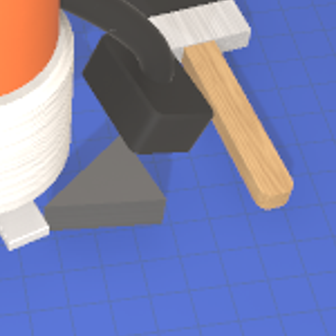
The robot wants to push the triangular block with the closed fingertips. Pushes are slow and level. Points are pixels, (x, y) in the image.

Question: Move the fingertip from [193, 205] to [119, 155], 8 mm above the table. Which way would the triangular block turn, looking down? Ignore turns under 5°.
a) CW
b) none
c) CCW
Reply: c
